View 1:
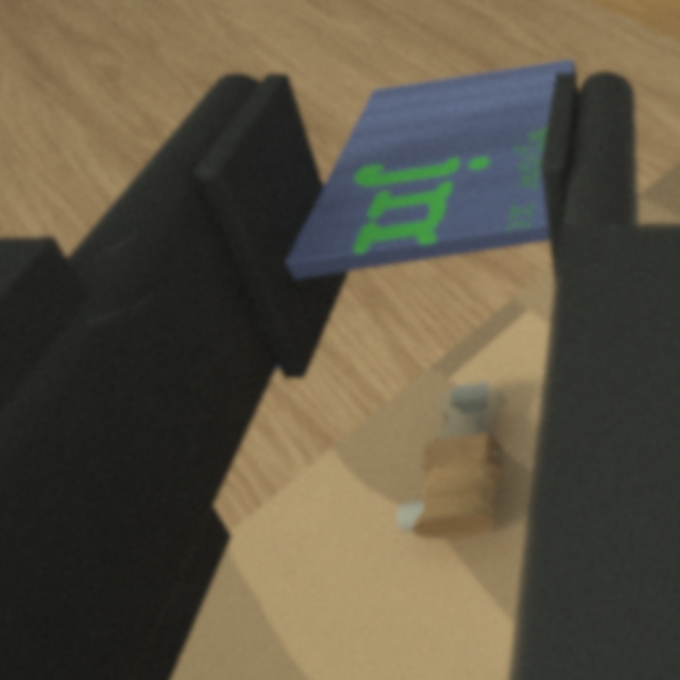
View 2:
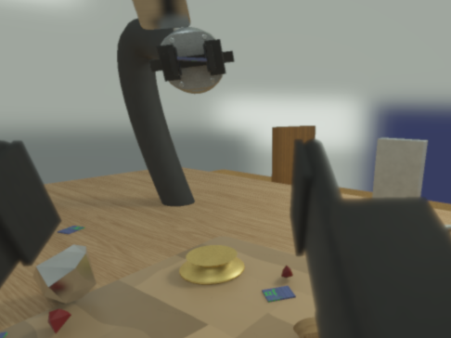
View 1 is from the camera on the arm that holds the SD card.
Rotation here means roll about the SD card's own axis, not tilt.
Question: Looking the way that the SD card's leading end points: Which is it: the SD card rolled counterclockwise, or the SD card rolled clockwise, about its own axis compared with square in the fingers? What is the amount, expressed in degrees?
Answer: 9.3 deg counterclockwise

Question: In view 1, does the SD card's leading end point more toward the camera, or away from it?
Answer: away

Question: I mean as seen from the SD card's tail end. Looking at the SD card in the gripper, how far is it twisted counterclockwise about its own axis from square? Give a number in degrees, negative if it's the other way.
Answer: 9.3

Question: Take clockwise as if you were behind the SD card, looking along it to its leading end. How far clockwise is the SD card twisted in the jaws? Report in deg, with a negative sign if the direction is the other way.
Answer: -9.3
